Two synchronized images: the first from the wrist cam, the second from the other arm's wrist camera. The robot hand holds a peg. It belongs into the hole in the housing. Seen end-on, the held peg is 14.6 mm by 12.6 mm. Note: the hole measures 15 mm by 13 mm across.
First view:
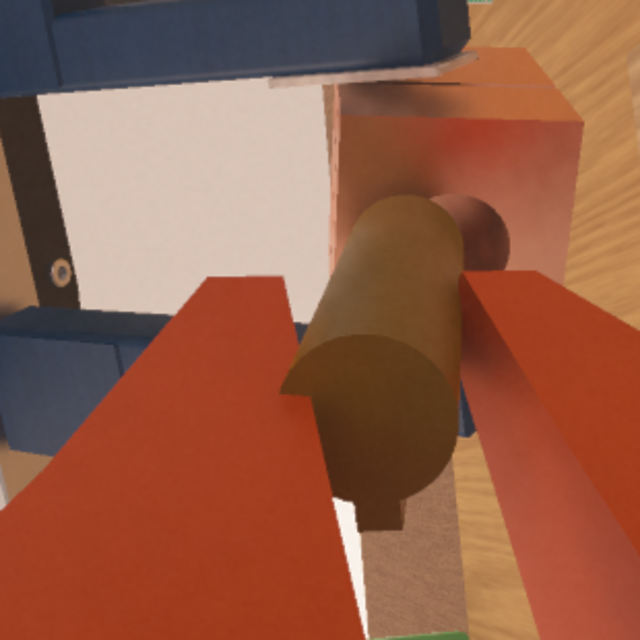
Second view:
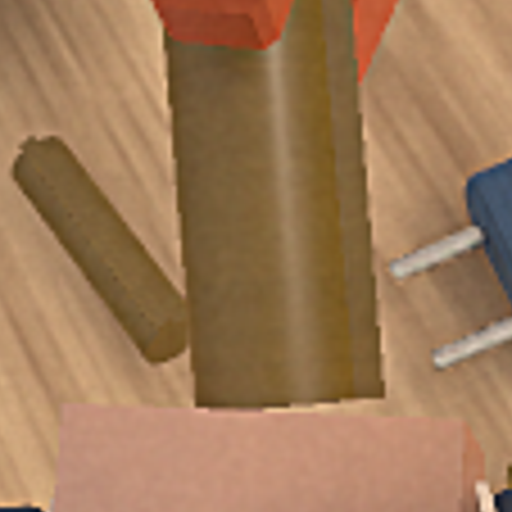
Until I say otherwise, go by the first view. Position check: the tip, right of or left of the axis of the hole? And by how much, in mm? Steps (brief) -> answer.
Tip at (405, 251), hole at (451, 249)
Gap along the axis ≈ 1.3 mm
Pushed straight in, it lands at (404, 247)
Its miss has a component of 44.5 px left
Scale that way ≈ 9.14 px/mm
Offset = 44.5 / 9.14 = 4.9 mm
So: Left, 4.9 mm
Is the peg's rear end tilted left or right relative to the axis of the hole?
Left
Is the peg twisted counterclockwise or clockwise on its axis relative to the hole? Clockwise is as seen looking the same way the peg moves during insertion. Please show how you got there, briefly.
Across its tip, its midline runs from (349, 256) to (463, 245)
Matched to the hole, that would run from (348, 247) to (463, 255)
So it's rolled about 10° counterclockwise
So: Counterclockwise
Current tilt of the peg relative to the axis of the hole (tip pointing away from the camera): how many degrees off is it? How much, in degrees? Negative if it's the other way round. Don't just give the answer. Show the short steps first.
If it were straight, the peg would be seen about 22° from end-on
It's seen about 14° from end-on
Its rear end leans 22 - 14 = 8° towards the camera, so its tip points away from the camera
So: 8
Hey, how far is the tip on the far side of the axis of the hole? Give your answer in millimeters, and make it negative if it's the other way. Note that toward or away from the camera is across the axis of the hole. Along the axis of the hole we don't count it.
-1.6
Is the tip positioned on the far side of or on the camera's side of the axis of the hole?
Camera's side
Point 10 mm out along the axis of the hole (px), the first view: (461, 285)
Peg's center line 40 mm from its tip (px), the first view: (376, 376)
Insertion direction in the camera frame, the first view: [0.02, -0.41, 0.91]
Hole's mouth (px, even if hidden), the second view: (289, 430)
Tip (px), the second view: (276, 406)
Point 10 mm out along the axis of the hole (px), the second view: (296, 307)
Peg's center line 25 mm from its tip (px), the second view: (248, 83)
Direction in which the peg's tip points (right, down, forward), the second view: [0.08, 1.00, 0.00]
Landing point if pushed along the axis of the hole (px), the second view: (275, 423)
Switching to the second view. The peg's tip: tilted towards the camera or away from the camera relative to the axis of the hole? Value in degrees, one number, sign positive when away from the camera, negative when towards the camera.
6
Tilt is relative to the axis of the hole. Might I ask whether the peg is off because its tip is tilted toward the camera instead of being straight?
No
